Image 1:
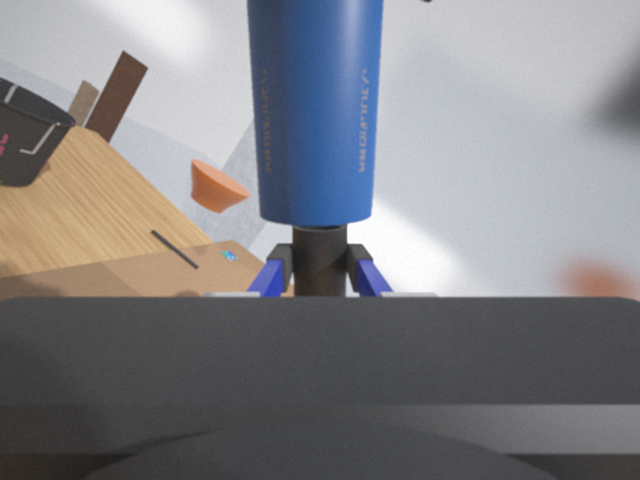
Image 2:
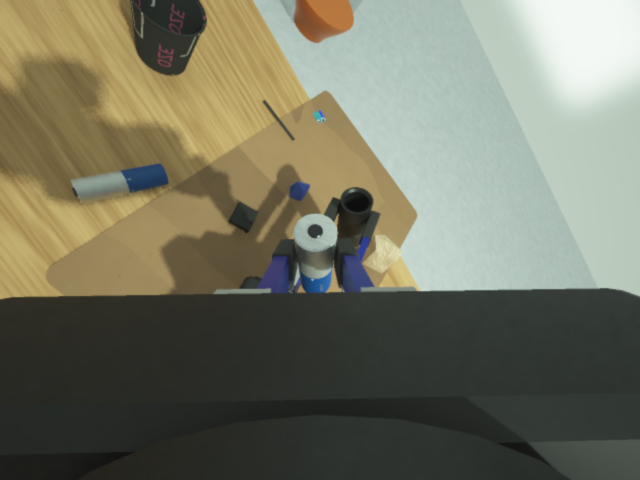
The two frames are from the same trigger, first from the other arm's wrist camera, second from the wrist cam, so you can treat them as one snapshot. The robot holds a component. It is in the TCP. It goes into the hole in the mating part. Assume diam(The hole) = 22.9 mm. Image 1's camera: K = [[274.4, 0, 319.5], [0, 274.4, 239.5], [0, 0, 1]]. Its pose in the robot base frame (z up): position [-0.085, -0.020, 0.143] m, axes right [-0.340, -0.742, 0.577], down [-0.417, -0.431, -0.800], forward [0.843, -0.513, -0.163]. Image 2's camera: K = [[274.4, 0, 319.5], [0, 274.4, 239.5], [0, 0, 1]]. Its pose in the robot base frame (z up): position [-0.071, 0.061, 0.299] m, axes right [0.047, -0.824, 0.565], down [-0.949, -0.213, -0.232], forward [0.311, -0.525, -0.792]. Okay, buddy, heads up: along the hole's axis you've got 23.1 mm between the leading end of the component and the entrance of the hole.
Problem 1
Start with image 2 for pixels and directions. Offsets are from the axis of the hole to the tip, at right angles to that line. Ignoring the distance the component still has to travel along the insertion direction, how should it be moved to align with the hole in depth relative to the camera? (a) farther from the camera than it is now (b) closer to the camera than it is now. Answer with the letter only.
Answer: a

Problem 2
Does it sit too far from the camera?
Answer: No.

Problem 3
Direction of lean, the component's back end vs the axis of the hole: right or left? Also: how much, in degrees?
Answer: 0°

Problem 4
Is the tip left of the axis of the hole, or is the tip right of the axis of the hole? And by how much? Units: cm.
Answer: left, 2.28 cm

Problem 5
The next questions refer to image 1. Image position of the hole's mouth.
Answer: [319, 224]

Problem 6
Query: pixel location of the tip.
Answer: [316, 215]

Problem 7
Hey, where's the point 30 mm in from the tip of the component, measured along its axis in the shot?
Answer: [315, 30]

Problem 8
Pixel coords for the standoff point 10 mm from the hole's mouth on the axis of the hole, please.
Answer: [319, 206]

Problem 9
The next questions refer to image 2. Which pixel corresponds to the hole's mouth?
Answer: [356, 200]

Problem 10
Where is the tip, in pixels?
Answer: [315, 281]

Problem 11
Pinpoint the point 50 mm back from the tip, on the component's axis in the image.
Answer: [315, 250]

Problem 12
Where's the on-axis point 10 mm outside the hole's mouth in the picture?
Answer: [358, 193]

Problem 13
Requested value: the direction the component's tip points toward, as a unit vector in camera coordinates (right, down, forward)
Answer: [-0.01, 0.47, 0.88]

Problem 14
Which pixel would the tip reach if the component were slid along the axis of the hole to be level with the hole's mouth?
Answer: [316, 291]

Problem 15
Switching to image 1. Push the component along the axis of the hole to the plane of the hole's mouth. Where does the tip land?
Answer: [316, 322]

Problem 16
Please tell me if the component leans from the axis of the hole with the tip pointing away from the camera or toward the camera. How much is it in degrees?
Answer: 0°

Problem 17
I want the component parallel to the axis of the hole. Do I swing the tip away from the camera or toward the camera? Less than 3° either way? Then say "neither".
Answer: neither

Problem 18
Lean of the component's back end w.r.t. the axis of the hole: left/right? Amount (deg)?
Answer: 0°
